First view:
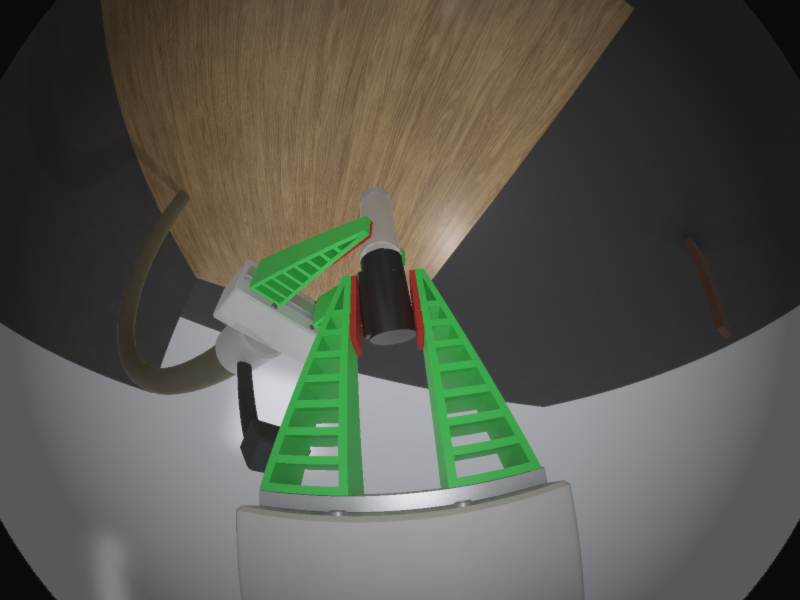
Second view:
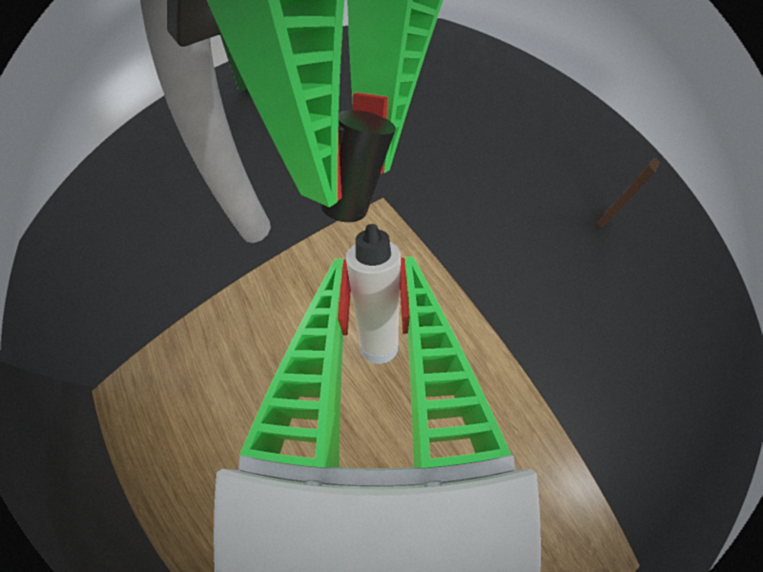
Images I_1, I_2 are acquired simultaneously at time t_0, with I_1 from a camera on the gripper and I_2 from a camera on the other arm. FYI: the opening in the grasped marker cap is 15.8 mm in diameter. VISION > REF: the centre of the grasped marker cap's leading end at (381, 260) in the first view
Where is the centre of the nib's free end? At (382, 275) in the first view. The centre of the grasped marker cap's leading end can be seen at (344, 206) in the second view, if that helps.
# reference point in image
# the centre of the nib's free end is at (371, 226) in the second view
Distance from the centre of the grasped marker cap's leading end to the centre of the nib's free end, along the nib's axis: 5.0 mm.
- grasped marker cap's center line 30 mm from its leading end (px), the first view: (390, 319)
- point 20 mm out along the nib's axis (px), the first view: (385, 303)
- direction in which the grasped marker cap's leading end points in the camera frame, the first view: [-0.17, -0.90, 0.41]
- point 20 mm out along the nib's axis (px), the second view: (368, 179)
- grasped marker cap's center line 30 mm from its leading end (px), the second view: (360, 141)
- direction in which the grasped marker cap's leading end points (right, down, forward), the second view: [-0.27, 0.55, 0.79]
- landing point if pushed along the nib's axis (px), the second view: (345, 217)
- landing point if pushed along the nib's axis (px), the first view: (380, 253)
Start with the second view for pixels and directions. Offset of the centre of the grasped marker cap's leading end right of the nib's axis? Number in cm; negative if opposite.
-1.01
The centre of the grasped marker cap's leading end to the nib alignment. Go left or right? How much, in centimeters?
right, 1.01 cm
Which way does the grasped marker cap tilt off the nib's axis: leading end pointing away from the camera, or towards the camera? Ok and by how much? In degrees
away, 12 degrees
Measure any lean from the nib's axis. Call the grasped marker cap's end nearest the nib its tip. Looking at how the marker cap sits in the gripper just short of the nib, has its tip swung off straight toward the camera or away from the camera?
Its tip has swung 12° away from the camera.
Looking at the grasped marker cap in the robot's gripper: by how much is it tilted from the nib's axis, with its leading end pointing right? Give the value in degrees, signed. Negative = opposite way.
-16
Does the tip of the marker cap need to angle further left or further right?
Further right
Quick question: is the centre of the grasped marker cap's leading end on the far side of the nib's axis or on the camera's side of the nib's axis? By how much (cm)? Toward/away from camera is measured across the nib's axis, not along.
far side, 0.96 cm
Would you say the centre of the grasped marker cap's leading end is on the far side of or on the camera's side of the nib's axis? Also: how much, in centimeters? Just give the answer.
far side, 0.96 cm
